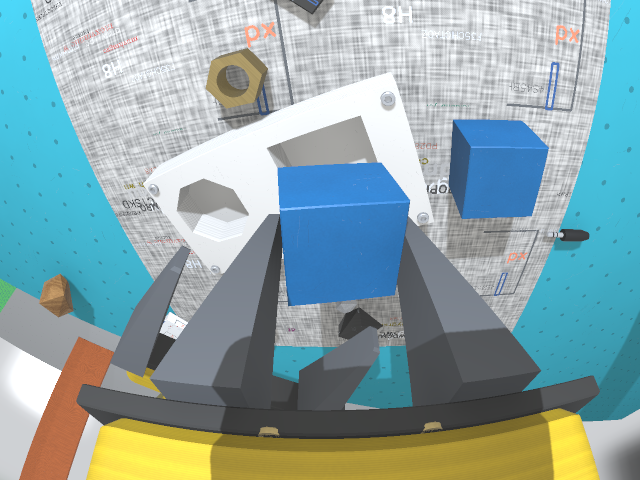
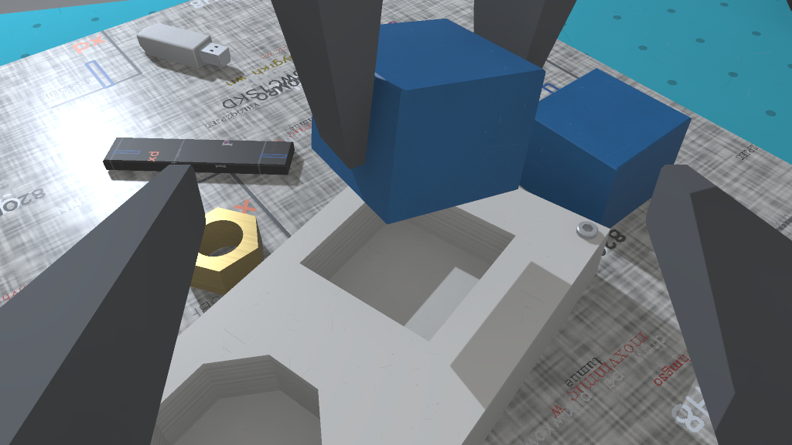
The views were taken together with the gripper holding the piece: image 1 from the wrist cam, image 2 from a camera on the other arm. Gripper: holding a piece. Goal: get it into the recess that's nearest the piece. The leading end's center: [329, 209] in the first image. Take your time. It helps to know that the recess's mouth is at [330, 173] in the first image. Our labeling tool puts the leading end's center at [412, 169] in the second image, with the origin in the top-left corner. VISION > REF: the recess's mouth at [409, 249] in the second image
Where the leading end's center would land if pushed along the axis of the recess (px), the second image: [412, 245]
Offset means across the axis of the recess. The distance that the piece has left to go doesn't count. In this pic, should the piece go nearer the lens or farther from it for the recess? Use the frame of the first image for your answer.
Farther
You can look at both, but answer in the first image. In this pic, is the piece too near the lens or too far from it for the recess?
Too near
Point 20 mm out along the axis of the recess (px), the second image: [408, 203]
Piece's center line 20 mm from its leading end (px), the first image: [338, 236]
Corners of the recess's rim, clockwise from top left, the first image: [266, 147], [360, 115], [390, 198], [305, 220]
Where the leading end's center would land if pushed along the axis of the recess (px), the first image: [333, 171]
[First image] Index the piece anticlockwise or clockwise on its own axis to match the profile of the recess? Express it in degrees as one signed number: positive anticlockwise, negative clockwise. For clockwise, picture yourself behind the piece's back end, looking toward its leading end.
22
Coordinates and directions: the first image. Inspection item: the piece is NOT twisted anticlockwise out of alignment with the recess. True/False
True
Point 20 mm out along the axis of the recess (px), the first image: [327, 195]
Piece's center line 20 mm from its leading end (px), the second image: [420, 101]
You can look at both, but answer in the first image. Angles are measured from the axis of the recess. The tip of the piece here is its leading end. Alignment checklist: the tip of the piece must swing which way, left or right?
right
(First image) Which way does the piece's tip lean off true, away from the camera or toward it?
Away
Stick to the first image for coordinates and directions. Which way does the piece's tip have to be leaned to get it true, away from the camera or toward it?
Toward
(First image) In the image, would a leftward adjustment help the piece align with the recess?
Yes
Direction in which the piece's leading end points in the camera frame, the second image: [-0.10, 0.82, 0.56]
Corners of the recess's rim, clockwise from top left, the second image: [299, 263], [393, 176], [515, 235], [429, 341]
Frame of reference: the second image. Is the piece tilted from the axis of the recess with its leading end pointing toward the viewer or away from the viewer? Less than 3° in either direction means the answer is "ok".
Toward
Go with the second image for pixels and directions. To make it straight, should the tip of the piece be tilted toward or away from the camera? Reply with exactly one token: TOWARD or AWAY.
AWAY
